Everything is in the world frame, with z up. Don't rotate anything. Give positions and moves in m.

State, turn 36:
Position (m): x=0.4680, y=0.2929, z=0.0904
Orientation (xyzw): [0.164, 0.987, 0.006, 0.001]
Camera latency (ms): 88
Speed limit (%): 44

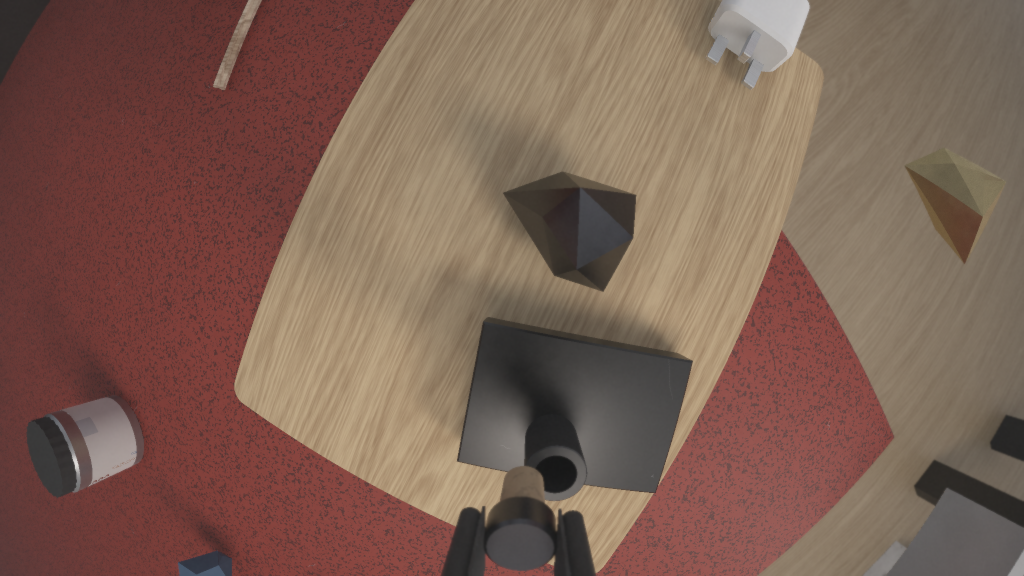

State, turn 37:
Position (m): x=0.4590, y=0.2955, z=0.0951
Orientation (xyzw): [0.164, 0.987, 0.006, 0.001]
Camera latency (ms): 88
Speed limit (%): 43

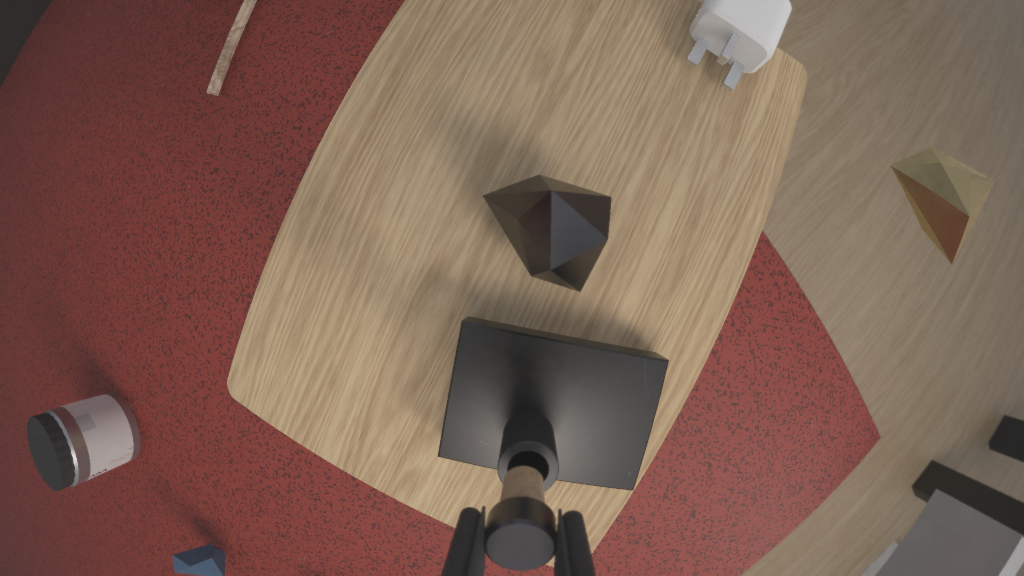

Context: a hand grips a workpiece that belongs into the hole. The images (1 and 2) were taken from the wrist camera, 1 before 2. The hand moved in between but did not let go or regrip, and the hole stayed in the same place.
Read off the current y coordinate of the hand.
0.2955
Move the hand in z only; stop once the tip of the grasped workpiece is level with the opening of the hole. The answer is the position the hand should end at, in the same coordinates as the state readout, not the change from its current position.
x=0.4590, y=0.2955, z=0.0834
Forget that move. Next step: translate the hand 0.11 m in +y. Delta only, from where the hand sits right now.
x=0.0000, y=0.1100, z=0.0000
